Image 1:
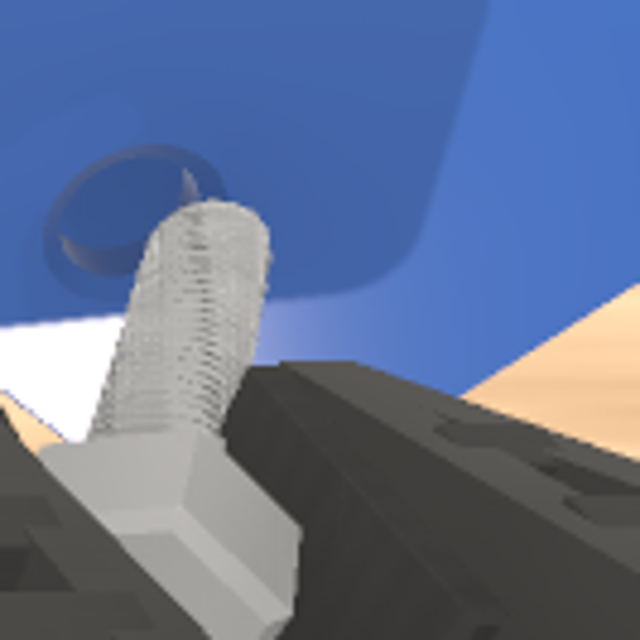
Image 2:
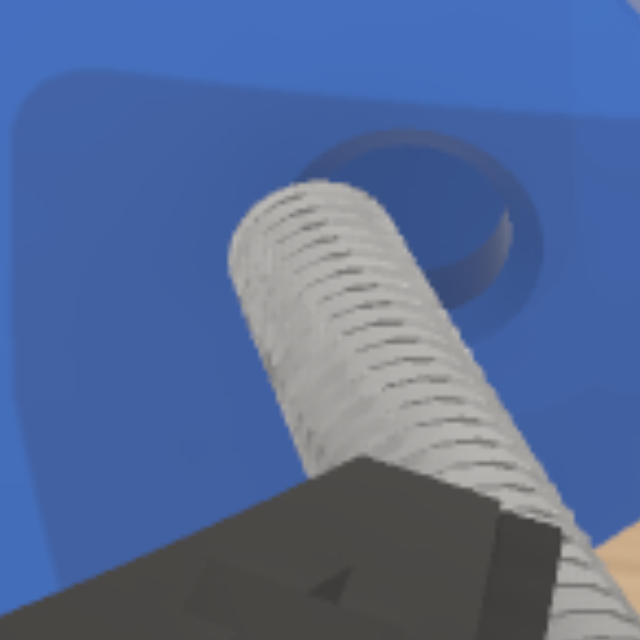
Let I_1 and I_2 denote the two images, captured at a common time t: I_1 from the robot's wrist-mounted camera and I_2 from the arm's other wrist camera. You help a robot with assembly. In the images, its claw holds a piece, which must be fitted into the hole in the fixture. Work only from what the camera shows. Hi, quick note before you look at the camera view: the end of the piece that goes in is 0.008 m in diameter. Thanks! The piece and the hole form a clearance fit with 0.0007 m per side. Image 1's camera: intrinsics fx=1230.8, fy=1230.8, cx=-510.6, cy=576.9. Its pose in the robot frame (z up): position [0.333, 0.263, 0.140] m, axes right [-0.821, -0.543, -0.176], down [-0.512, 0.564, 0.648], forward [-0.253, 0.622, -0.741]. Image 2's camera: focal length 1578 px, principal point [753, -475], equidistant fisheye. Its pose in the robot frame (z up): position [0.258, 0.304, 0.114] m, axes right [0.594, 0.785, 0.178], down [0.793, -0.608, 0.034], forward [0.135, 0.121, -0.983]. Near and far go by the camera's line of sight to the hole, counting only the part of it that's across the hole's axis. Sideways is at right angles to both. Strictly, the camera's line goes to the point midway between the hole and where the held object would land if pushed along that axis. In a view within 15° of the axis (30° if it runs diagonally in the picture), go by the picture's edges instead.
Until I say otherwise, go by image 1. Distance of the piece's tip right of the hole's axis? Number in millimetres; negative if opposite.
3
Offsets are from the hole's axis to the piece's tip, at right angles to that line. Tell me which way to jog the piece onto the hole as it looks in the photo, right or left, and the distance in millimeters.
Left, 3 millimeters
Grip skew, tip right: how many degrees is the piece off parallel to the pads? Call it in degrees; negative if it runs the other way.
28.8
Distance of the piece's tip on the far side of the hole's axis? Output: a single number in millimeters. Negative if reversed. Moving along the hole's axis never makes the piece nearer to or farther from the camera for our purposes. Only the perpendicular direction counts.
3
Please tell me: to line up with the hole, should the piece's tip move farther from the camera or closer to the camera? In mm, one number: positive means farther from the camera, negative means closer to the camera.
-3
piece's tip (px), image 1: [207, 251]
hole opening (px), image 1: [133, 227]
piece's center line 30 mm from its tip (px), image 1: [153, 473]
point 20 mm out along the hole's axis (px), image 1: [201, 367]
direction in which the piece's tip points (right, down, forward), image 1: [0.48, -0.59, 0.65]
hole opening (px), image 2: [410, 246]
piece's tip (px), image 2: [312, 251]
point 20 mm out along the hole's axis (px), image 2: [401, 499]
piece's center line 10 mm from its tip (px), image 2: [373, 380]
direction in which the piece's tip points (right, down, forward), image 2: [-0.47, -0.12, 0.87]
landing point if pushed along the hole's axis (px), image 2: [317, 219]
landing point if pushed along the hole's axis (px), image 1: [196, 232]
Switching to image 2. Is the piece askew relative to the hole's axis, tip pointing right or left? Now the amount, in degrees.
left, 18.5°
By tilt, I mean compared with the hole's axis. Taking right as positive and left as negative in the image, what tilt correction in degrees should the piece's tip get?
18.5°
